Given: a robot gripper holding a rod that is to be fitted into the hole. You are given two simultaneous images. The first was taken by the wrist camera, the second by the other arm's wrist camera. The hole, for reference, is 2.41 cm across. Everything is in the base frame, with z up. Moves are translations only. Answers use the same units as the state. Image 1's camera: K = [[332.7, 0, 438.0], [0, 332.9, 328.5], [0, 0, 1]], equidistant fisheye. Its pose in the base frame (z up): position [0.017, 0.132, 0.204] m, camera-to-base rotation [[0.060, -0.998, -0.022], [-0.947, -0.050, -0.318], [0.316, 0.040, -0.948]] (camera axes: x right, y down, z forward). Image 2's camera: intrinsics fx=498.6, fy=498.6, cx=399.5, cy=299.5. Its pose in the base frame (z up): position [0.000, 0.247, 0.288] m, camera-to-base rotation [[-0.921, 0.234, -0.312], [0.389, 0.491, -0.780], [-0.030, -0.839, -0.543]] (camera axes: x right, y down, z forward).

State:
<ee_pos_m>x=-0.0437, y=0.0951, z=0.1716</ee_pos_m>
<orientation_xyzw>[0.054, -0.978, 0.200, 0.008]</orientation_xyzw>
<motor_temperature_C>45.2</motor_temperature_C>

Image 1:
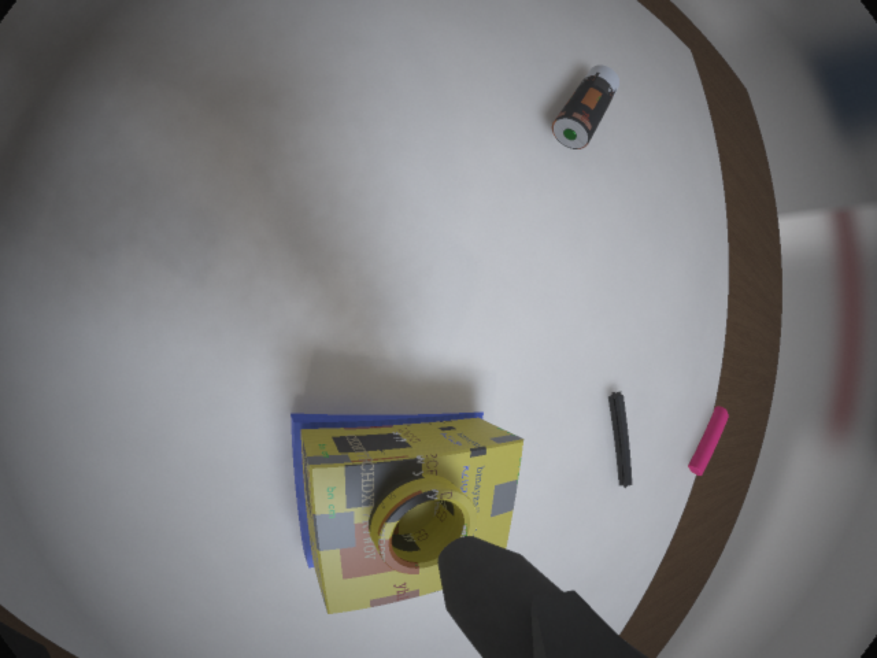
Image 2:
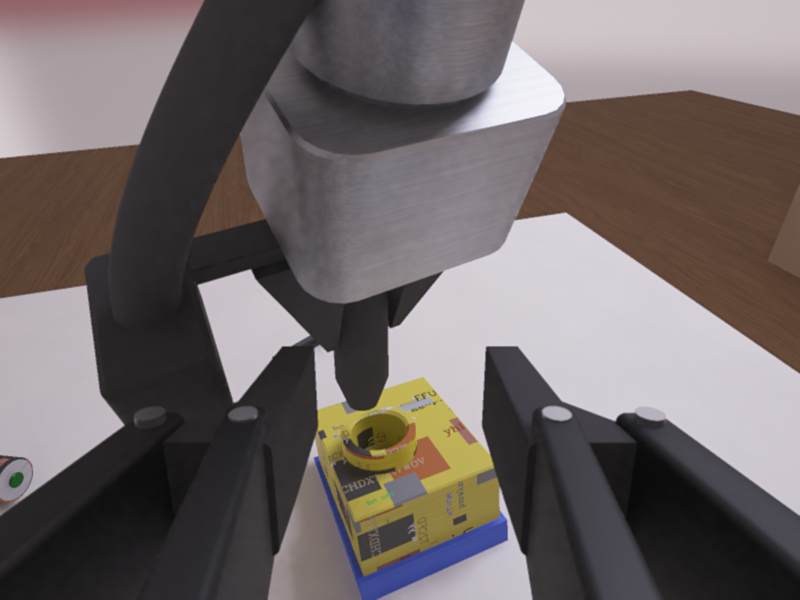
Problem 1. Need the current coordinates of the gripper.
x=-0.0437, y=0.0951, z=0.1716

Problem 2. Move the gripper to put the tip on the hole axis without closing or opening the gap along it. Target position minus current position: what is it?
x=-0.0049, y=-0.0002, z=0.0000
